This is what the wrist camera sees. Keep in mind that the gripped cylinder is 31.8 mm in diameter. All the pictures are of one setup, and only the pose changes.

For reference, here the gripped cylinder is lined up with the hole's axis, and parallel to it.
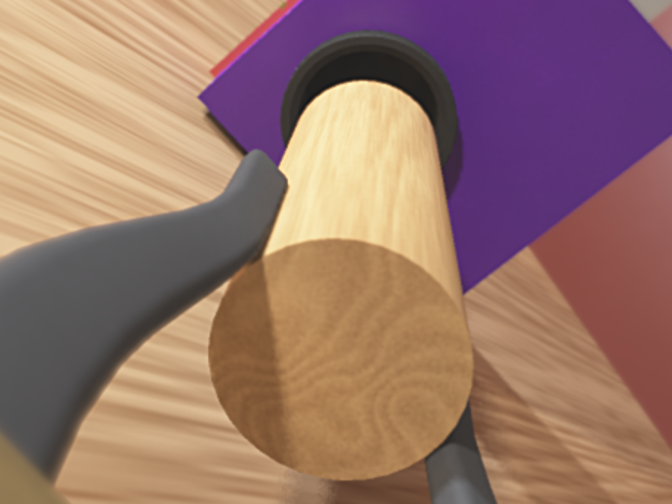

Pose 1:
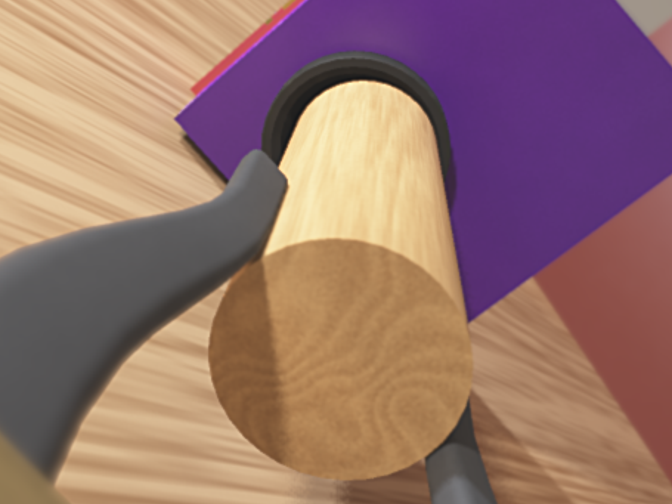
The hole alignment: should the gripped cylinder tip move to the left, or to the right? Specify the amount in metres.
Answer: left, 0.0022 m
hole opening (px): [354, 149]
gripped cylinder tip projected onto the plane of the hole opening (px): [365, 138]
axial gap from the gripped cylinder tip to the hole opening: 0.0108 m

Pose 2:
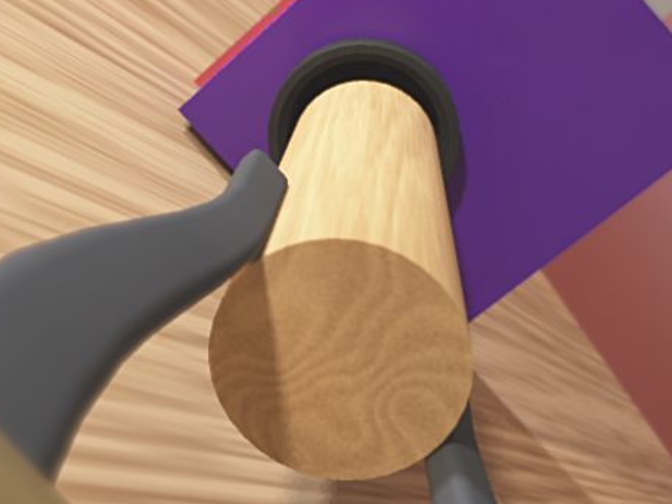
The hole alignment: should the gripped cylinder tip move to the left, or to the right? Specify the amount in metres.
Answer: left, 0.0008 m
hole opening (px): [362, 138]
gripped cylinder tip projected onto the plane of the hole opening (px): [365, 141]
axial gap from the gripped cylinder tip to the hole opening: 0.0080 m

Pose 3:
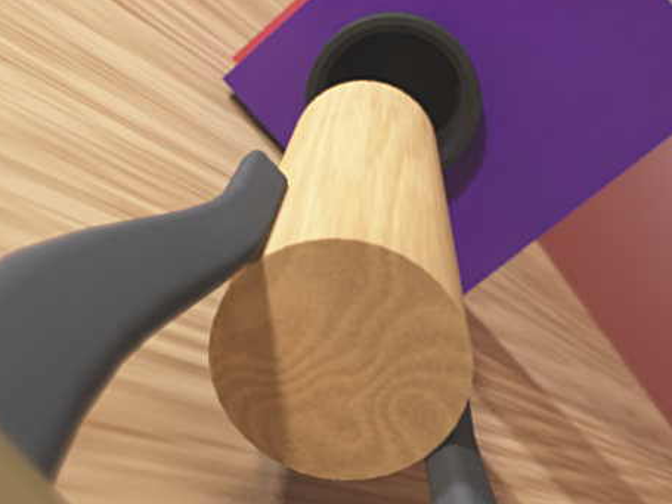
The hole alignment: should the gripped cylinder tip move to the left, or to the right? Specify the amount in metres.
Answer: right, 0.0057 m
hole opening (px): [392, 102]
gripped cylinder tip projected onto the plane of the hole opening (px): [369, 121]
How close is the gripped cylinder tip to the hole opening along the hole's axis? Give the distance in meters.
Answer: Unclear from nearly end-on: roughly 0.0200 to 0.0430 m. A look from the side would settle it.

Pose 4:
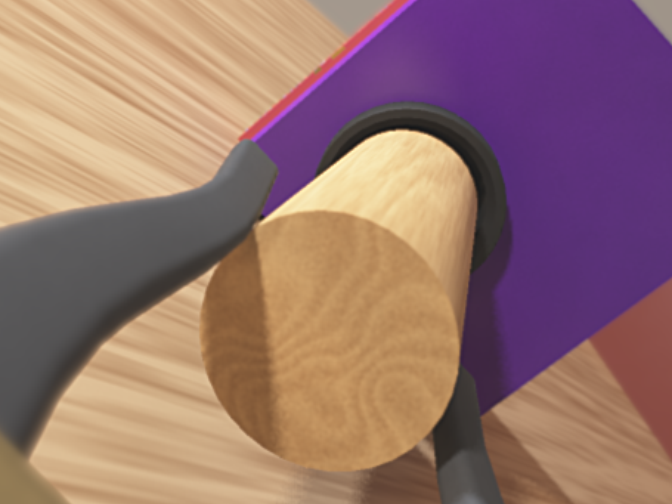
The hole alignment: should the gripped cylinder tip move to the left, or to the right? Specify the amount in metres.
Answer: right, 0.0009 m
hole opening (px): [407, 202]
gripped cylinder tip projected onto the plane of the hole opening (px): [404, 193]
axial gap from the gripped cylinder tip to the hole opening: 0.0072 m
